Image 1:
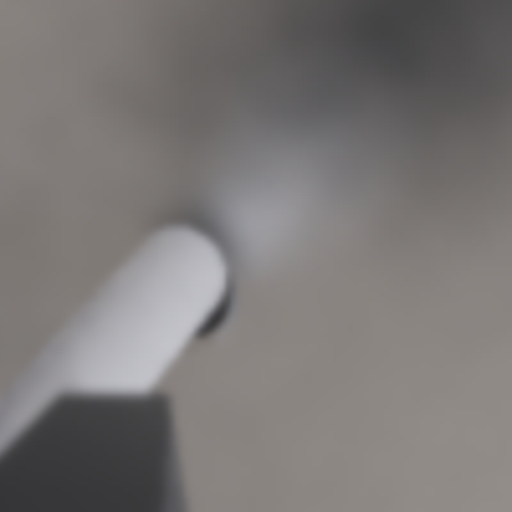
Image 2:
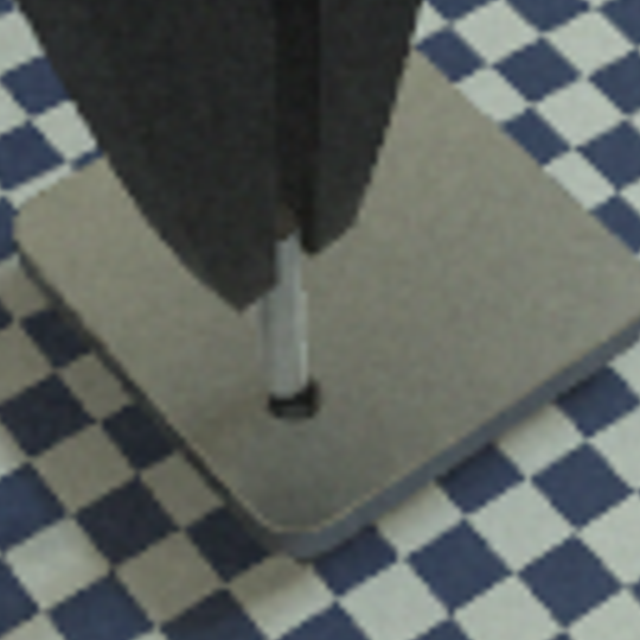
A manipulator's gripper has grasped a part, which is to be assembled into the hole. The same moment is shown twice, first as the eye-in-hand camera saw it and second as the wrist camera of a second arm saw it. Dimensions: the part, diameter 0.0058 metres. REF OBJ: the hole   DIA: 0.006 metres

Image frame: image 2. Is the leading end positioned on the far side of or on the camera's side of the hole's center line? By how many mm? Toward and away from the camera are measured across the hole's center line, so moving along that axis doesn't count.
2.2 mm to the far side
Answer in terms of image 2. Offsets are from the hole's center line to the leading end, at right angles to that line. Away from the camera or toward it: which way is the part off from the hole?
away
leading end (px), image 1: [180, 272]
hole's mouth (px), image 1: [181, 298]
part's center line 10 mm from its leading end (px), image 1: [124, 338]
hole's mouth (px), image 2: [293, 397]
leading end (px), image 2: [283, 376]
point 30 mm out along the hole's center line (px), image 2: [281, 246]
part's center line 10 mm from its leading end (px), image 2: [279, 329]
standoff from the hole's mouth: 1.4 mm
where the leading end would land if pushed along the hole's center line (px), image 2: [284, 383]
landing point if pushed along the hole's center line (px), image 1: [187, 263]
